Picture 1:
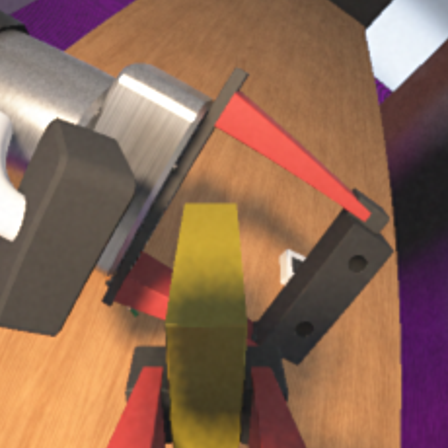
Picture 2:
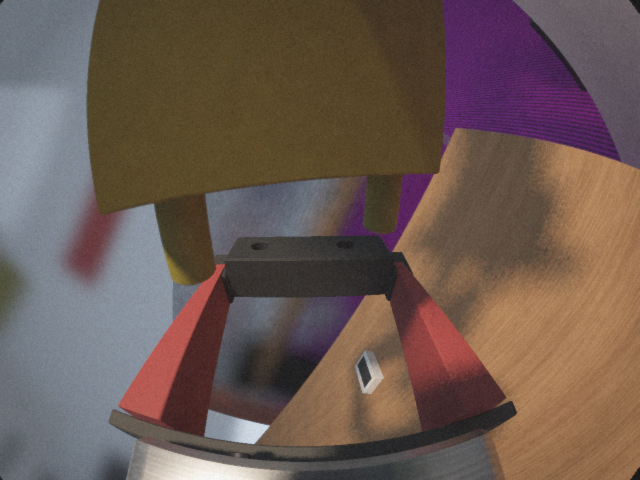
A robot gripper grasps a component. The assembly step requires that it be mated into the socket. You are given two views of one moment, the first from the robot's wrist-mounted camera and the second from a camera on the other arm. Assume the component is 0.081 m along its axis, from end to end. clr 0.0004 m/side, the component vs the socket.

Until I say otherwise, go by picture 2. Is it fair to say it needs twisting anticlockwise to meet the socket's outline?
No
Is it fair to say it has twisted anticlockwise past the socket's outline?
Yes
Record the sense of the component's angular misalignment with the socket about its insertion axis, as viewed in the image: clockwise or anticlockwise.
anticlockwise
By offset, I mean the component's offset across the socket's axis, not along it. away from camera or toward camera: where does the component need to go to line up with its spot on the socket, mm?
away from camera, 64 mm
